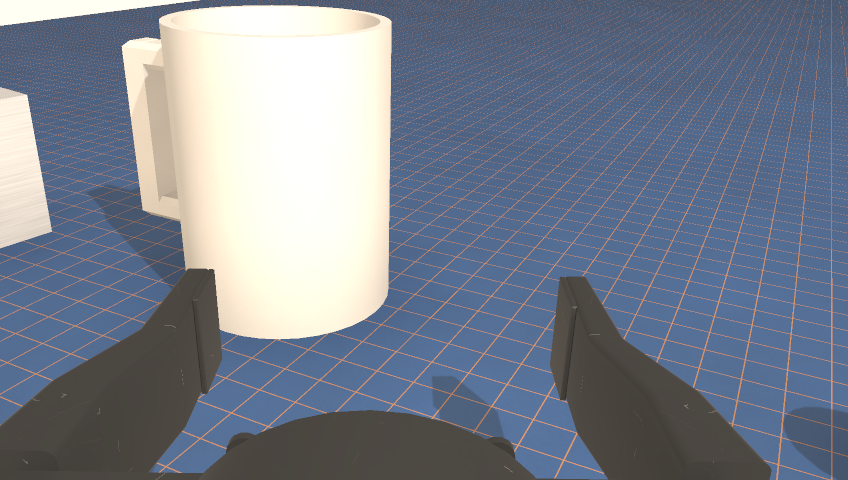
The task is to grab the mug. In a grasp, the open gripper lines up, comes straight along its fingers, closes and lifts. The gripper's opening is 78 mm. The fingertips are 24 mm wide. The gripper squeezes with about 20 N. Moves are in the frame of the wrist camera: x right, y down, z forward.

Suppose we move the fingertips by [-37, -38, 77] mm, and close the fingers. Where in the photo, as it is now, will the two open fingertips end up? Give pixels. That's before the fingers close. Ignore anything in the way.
[170, 177] and [404, 183]

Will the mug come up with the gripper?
Yes
